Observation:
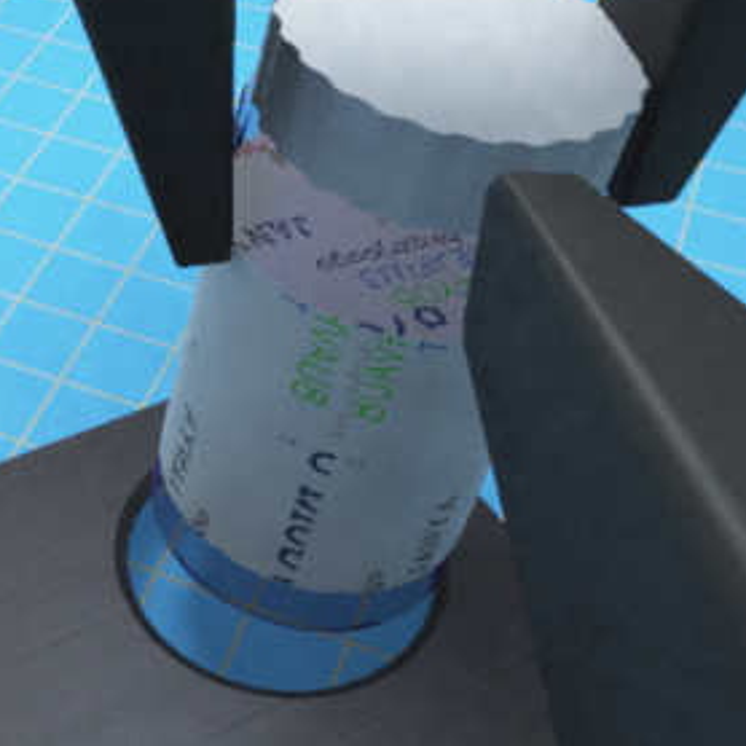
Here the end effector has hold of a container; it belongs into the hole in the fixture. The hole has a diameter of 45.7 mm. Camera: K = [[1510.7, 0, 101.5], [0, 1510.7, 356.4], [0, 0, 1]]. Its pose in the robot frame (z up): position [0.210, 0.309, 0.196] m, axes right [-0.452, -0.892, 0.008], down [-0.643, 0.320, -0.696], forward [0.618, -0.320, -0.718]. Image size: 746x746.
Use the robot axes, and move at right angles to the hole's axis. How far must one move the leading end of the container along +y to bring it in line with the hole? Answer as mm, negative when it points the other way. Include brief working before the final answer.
Move right ≈ -1.5 mm, along [-0.63, -0.78, 0.00]
Move to the far side ≈ -1.7 mm, along [0.78, -0.63, 0.00]
y: -1.5 × -0.78 + -1.7 × -0.63 = 2.2 mm
Answer: +2.2

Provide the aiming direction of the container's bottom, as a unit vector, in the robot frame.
[0.01, 0.13, -0.99]

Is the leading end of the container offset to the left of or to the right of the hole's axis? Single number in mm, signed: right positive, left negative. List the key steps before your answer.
Bottom at [297, 517], hole at [281, 552]
Gap along the axis ≈ 6.7 mm
Pushed straight in, it lands at [292, 545]
Its miss has a component of 10.4 px right
Scale that way ≈ 6.78 px/mm
Offset = 10.4 / 6.78 = 1.5 mm
Answer: +1.5

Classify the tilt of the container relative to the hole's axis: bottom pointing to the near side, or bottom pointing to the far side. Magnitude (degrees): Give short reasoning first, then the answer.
Bottom at [297, 517]
50 mm back along its center line: [386, 253]
If it were straight, that would be at [338, 264]
The difference has a component of 20.4 px to the far side
At about 5.39 px/mm, that's 20.4 / 5.39 = 3.8 mm
Its rear end leans asin(3.8 / 50) = 4° that way, so its bottom points to the near side
Answer: Near side, 4 degrees

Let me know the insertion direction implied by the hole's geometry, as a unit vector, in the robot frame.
[0.00, 0.00, -1.00]

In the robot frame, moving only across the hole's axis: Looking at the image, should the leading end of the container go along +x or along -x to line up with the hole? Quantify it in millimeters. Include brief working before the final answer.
Move right ≈ -1.5 mm, along [-0.63, -0.78, 0.00]
Move to the far side ≈ -1.7 mm, along [0.78, -0.63, 0.00]
x: -1.5 × -0.63 + -1.7 × 0.78 = -0.4 mm
Answer: -x, 0.4 mm

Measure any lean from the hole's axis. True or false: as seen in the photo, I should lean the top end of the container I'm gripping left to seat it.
True

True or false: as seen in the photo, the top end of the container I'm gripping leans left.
False

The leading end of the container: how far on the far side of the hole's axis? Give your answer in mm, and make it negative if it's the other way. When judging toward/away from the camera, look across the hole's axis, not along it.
+1.7

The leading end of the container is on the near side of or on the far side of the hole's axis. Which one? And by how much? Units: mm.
Far side, 1.7 mm
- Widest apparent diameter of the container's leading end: 276 px
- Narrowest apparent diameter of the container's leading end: 197 px
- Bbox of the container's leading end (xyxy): [163, 419, 431, 628]
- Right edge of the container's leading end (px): [431, 550]
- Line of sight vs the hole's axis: 37 degrees
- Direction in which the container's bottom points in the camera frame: [-0.13, 0.73, 0.68]
